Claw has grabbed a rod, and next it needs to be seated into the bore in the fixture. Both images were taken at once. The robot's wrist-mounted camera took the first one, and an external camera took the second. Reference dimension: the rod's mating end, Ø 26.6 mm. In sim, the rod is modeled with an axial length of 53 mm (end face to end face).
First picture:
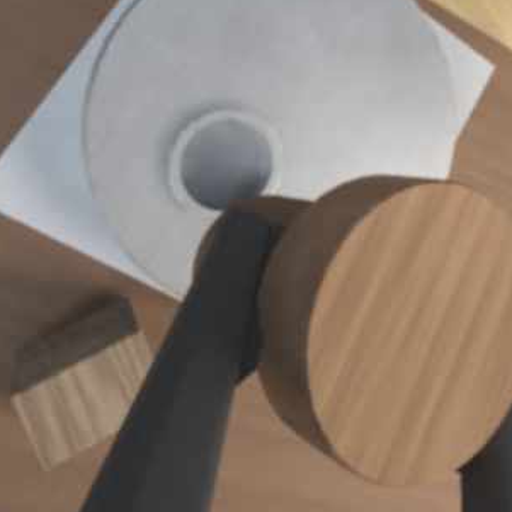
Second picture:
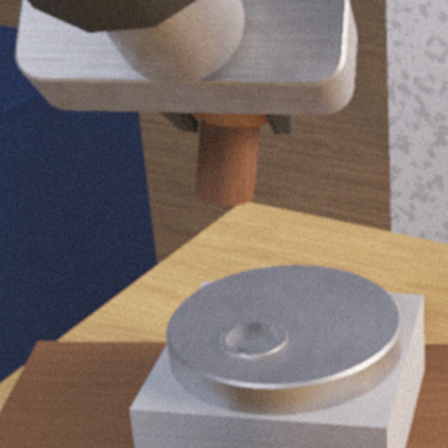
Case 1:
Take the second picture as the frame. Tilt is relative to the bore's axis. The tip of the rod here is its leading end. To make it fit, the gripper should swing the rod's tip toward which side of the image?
Right

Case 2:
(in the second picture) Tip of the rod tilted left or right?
Left

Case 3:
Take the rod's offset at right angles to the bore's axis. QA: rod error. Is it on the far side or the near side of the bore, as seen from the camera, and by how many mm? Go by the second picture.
Near side, 13.2 mm

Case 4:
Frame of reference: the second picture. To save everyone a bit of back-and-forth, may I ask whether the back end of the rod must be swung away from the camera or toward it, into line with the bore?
Toward

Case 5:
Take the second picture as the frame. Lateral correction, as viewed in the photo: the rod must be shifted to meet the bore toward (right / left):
Right
